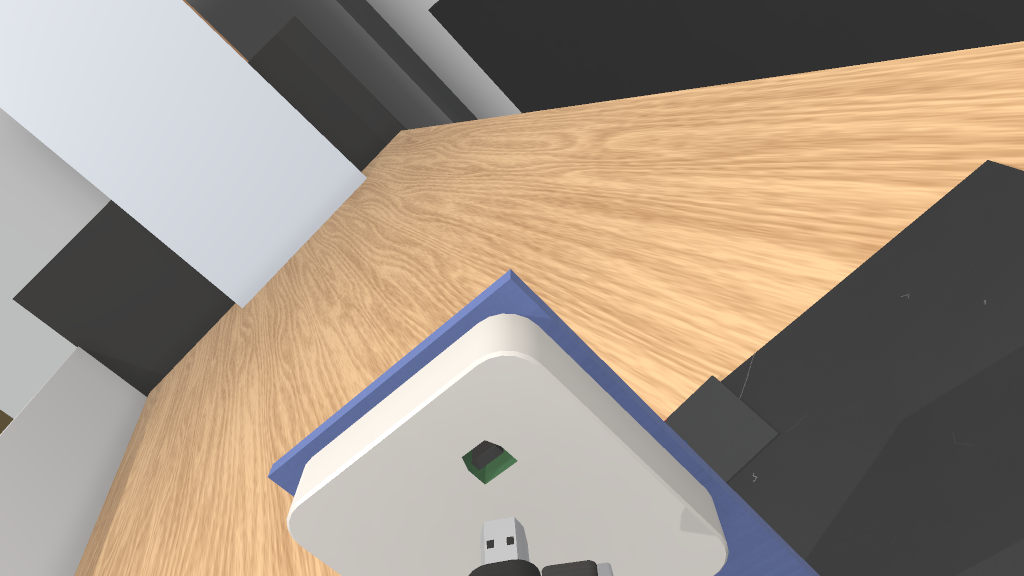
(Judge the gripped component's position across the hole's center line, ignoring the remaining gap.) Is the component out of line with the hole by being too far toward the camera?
No

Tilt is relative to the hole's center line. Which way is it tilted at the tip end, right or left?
left

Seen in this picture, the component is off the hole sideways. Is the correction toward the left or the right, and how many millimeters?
Toward the left, 3.2 mm

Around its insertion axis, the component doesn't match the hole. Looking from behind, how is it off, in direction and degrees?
Clockwise by 32°

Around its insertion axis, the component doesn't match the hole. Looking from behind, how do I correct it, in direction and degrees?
Counter-clockwise by 32°

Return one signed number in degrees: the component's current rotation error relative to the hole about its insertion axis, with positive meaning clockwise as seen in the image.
32
